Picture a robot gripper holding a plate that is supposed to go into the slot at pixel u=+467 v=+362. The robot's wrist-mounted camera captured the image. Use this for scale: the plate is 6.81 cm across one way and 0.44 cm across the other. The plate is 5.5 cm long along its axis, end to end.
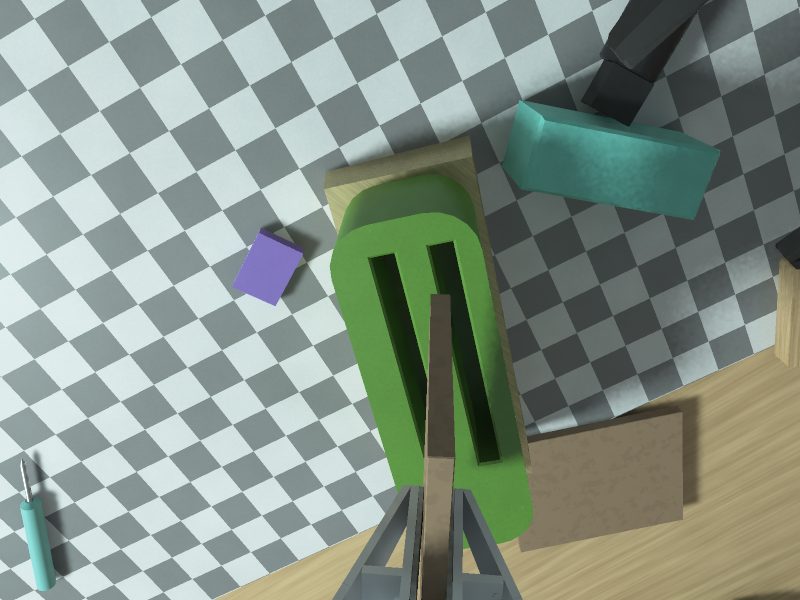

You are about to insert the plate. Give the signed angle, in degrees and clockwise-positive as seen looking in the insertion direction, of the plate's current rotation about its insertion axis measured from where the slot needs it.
+14°
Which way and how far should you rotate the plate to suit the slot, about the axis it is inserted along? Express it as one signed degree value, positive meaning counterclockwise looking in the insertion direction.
+14°
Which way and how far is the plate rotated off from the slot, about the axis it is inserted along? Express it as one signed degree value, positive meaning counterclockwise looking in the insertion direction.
-14°
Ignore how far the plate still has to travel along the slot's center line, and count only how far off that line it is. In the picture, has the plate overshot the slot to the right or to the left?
It has overshot to the left.
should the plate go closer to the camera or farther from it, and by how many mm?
closer to the camera, 5.0 mm
